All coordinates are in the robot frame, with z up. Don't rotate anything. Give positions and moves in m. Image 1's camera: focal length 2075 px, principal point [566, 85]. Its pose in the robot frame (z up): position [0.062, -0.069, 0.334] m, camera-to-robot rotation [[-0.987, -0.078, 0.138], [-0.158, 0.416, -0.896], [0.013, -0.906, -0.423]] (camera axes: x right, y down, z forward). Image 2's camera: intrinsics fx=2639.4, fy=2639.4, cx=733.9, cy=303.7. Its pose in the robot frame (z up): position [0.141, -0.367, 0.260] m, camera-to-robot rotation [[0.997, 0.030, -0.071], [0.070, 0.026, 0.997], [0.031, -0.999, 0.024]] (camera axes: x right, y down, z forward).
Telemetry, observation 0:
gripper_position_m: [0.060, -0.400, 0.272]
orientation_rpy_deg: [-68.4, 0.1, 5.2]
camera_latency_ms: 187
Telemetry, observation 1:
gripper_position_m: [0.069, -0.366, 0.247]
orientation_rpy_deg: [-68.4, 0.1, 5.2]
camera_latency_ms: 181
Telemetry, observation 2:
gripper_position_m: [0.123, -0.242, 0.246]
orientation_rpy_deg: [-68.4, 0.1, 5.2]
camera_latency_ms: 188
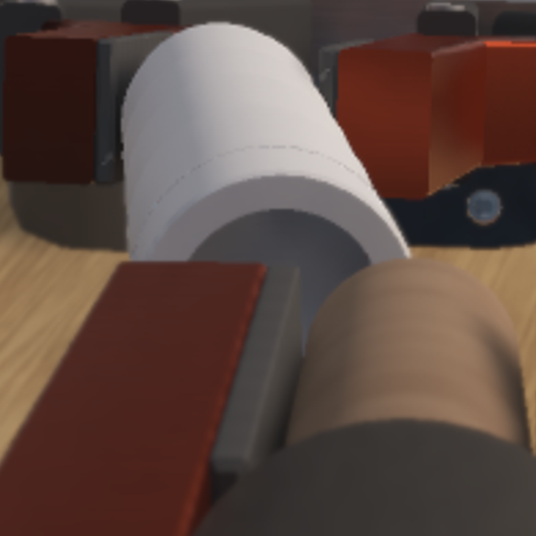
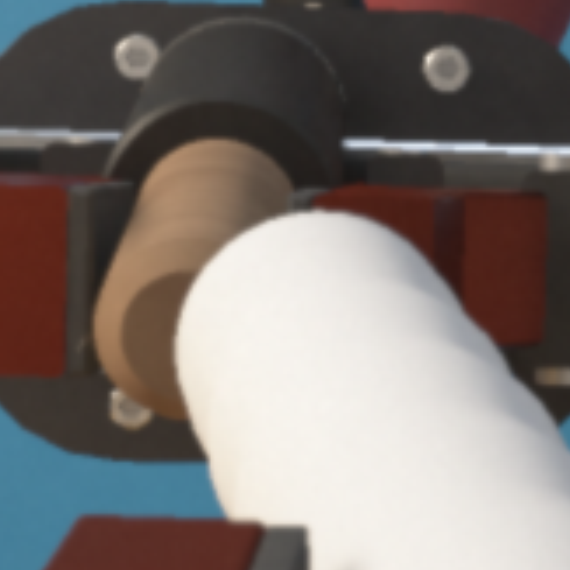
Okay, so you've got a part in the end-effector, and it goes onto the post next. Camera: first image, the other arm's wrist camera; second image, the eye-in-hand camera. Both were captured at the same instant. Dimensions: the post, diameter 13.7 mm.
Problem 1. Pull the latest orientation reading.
[-68.4, 0.1, 5.2]
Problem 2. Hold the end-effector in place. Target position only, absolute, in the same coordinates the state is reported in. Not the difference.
[0.123, -0.242, 0.246]
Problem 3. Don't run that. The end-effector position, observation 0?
[0.060, -0.400, 0.272]
